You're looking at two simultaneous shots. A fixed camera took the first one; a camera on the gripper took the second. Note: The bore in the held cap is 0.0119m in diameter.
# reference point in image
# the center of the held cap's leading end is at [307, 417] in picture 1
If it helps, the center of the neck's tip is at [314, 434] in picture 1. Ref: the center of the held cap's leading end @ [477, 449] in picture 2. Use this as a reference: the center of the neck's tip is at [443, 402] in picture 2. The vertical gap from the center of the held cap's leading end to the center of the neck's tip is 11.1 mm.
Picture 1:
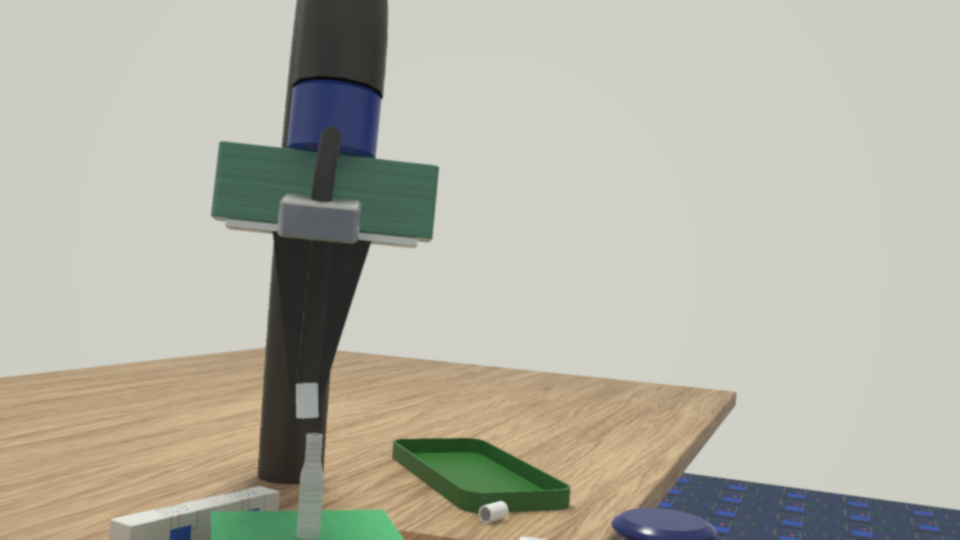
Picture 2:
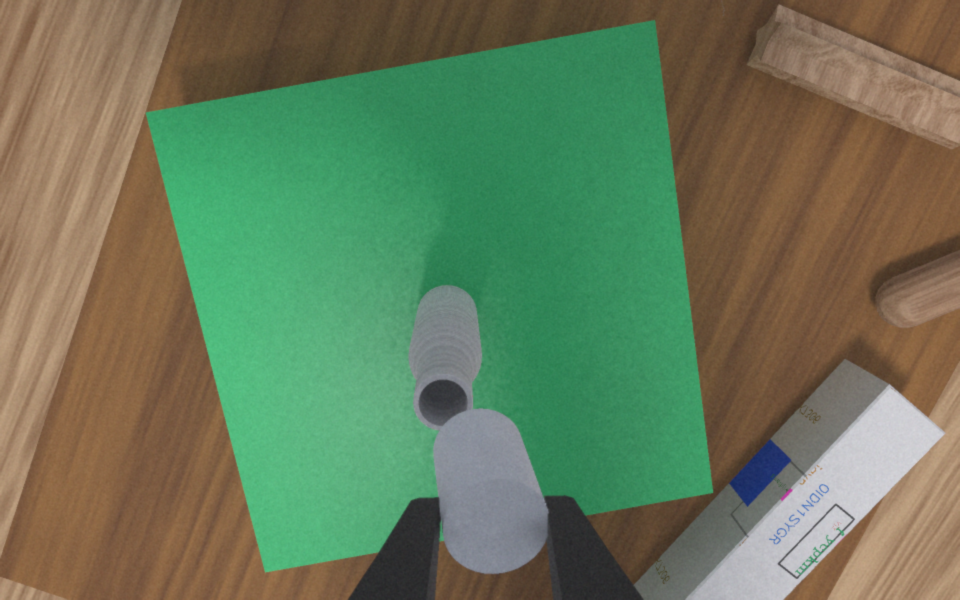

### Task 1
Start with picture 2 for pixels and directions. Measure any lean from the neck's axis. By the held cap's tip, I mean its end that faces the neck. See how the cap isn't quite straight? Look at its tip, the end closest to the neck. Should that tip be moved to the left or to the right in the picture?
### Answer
Right
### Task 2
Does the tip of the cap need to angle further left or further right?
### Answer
Further right
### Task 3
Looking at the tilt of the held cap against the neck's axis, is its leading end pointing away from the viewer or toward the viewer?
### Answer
Toward
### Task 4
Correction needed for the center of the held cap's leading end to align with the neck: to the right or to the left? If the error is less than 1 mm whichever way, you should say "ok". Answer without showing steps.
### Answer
Left
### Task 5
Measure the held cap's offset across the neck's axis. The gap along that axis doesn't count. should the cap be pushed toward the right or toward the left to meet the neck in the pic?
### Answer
toward the left
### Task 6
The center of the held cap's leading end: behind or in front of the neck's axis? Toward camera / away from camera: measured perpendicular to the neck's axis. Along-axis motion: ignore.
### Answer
Behind
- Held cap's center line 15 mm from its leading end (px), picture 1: [307, 395]
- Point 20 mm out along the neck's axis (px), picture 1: [316, 405]
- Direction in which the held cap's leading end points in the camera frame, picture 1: [0.03, 1.00, -0.06]
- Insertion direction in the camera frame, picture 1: [-0.06, 1.00, 0.01]
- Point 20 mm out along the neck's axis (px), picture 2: [441, 446]
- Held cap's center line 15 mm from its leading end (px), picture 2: [489, 495]
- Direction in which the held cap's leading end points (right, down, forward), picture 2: [-0.11, -0.28, 0.95]
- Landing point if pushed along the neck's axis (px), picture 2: [476, 425]
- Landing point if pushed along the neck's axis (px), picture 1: [306, 432]
